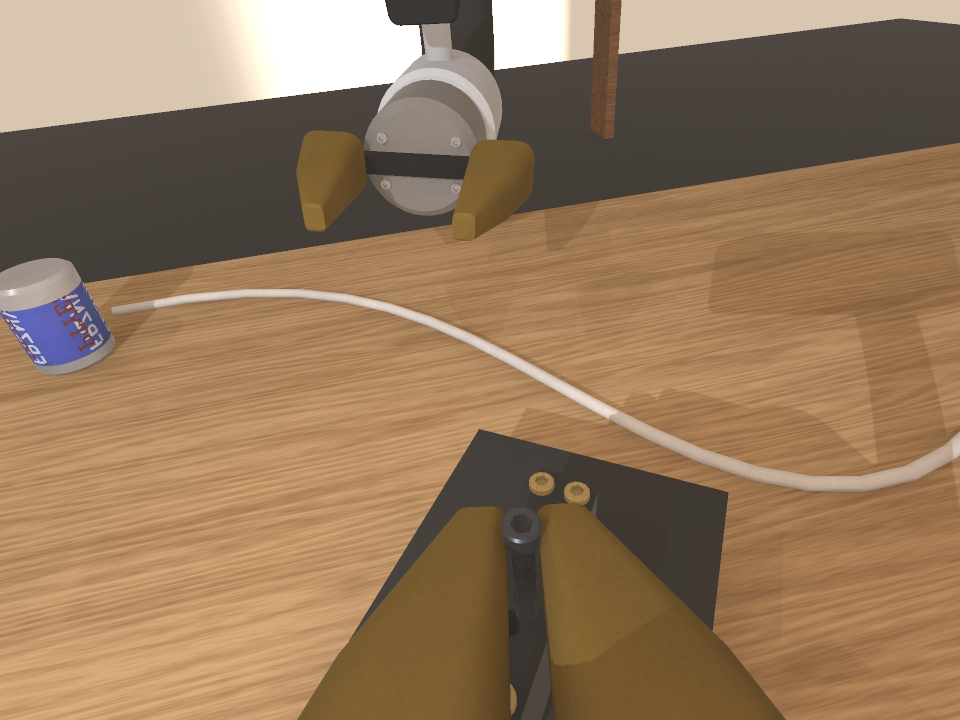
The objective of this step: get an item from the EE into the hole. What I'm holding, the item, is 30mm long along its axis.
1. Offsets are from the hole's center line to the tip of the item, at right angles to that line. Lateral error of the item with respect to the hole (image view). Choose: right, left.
Right
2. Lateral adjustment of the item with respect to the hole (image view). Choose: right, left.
Left
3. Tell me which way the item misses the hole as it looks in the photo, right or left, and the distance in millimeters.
Right, 3.5 millimeters
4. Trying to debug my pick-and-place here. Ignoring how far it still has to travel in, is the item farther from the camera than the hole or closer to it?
Farther
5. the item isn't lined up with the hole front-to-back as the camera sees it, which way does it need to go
forward, toward the camera
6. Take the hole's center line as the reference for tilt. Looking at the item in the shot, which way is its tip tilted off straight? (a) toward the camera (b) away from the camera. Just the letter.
b
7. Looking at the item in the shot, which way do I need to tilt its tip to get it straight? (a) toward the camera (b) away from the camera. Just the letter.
a
